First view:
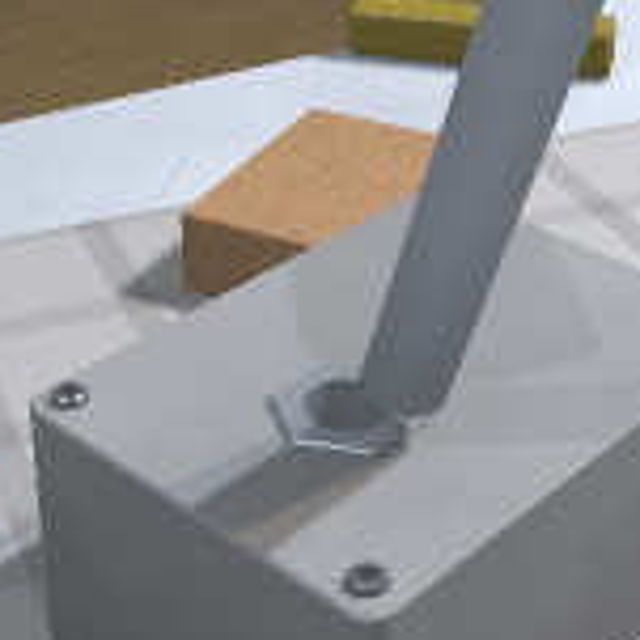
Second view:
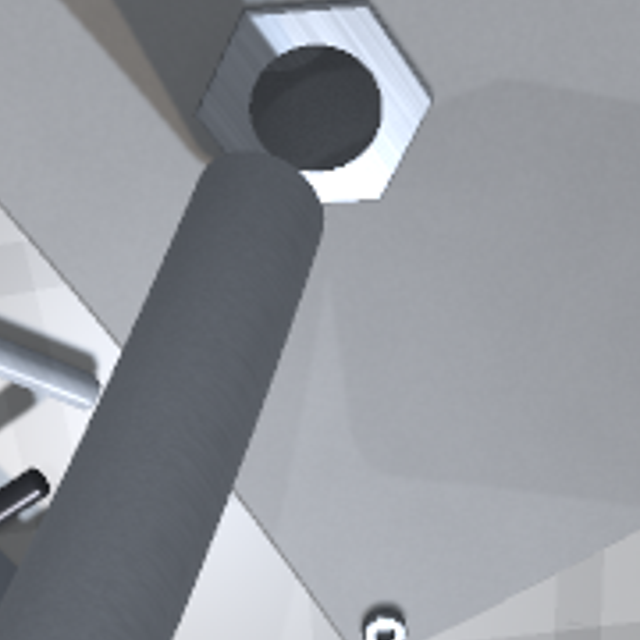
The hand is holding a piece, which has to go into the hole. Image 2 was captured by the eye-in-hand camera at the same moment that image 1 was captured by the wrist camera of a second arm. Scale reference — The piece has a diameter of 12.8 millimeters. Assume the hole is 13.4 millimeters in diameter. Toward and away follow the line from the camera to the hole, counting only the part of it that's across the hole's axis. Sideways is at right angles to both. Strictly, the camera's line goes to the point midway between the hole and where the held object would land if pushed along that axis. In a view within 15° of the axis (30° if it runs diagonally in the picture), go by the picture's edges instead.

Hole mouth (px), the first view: (347, 404)
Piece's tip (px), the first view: (404, 381)
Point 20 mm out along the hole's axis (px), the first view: (348, 287)
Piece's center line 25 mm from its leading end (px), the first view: (446, 266)
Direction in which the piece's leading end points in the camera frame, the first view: [-0.16, 0.71, 0.69]
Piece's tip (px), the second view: (259, 209)
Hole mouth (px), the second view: (316, 109)
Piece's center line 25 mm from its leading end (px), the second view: (195, 370)
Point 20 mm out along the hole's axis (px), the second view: (355, 208)
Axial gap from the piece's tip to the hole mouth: 8 mm
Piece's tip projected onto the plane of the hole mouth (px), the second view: (248, 172)
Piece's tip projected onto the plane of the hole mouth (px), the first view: (403, 426)
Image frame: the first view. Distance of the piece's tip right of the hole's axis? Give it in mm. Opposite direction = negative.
8
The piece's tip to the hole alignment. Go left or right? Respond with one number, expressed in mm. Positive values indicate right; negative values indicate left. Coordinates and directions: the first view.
-8
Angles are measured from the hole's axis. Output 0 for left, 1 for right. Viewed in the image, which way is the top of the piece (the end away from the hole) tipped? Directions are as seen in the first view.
1
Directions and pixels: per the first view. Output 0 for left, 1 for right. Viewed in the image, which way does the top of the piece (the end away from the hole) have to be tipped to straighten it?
0
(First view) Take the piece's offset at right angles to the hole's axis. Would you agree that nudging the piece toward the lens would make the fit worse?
Yes
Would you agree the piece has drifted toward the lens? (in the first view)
Yes
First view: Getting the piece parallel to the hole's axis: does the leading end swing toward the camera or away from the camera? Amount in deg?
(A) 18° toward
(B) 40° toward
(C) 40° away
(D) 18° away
A
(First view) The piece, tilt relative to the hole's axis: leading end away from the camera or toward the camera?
Away
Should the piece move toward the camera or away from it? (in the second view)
toward
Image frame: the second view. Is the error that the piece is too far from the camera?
Yes
